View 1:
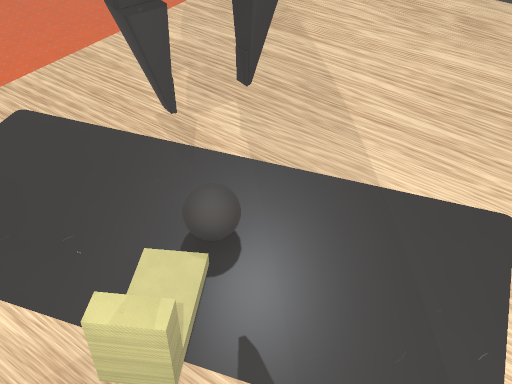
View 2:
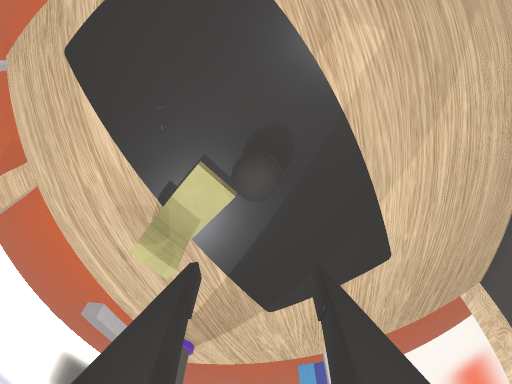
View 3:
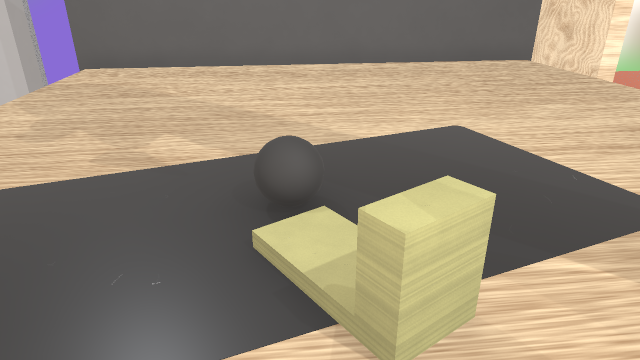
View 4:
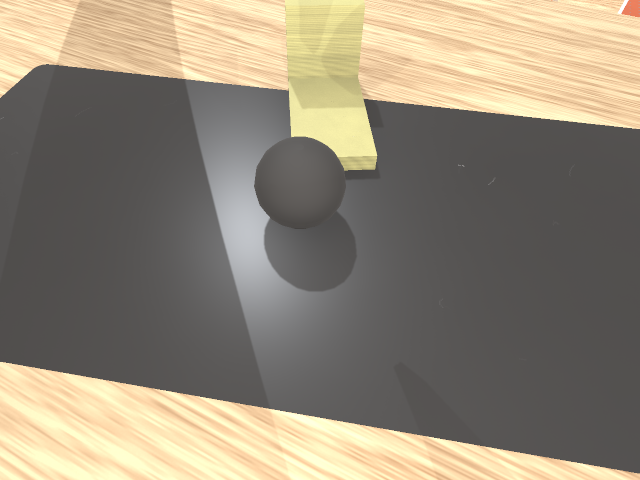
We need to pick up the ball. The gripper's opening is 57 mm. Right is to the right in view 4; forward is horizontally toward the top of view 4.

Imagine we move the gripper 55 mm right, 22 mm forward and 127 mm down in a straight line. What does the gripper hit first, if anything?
The ball
